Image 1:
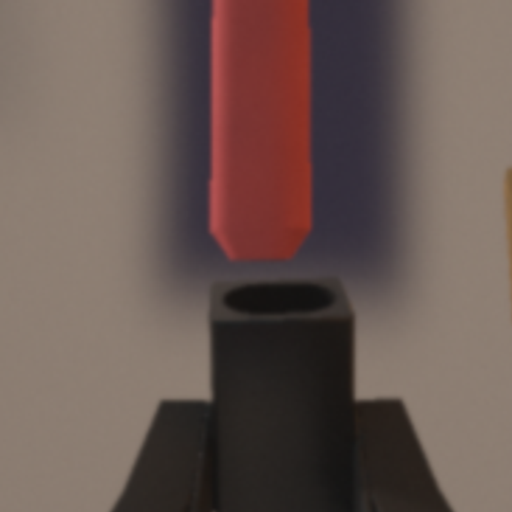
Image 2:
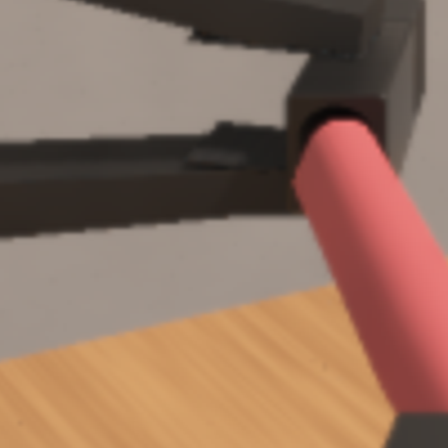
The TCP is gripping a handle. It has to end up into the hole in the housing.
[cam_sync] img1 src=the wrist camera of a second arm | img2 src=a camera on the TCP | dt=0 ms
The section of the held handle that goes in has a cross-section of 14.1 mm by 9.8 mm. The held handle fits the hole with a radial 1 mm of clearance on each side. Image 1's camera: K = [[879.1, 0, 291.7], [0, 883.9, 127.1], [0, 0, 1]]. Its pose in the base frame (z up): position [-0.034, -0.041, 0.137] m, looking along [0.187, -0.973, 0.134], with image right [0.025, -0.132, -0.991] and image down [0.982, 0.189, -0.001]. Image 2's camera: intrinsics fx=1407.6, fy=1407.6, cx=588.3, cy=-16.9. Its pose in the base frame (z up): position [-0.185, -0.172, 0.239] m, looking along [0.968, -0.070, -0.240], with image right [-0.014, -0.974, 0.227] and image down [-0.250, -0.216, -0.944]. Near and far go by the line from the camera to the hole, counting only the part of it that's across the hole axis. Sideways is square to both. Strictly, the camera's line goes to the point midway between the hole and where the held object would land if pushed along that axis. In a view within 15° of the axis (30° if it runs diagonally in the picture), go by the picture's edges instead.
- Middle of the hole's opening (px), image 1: (279, 297)
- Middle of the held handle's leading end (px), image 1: (260, 259)
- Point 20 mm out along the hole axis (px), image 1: (278, 157)
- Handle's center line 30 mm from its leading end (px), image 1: (260, 47)
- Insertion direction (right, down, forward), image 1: [0.00, 0.98, 0.19]
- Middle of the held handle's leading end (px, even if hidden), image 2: (329, 154)
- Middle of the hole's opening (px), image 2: (337, 156)
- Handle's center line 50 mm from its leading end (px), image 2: (416, 326)
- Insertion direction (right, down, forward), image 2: [-0.01, -0.27, 0.96]
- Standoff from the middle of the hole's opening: 5.7 mm
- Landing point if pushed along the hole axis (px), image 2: (335, 139)
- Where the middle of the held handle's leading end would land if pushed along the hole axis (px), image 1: (261, 298)
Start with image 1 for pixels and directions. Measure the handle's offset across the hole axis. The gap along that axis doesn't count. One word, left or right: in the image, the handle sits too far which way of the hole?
left
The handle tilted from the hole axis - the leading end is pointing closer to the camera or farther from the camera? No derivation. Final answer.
Closer
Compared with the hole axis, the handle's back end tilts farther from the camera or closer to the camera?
Farther
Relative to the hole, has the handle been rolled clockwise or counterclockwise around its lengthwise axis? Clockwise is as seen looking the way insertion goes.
Clockwise
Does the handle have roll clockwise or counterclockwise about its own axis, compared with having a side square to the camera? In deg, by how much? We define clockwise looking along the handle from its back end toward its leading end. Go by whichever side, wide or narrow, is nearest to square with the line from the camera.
Clockwise, 23.4 deg
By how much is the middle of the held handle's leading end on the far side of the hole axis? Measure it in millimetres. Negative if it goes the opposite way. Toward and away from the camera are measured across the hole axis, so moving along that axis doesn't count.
-0.3
